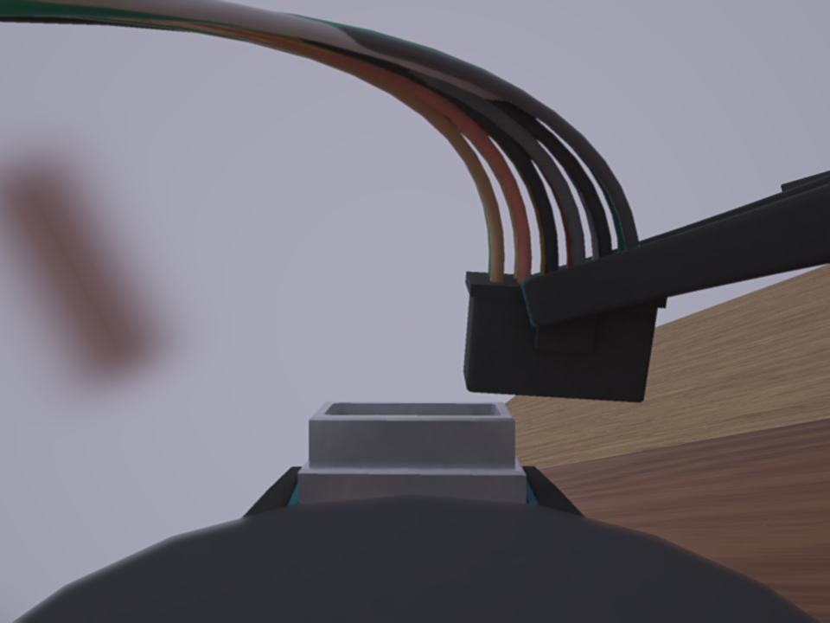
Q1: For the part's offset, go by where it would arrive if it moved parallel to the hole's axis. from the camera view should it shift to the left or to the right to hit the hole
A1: to the left
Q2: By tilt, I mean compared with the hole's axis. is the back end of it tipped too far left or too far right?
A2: right
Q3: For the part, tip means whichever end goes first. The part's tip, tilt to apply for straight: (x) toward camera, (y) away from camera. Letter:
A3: x
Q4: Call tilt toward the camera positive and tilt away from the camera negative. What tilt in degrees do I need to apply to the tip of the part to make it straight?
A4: +11°
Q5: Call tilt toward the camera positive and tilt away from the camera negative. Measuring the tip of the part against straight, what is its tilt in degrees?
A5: -11°
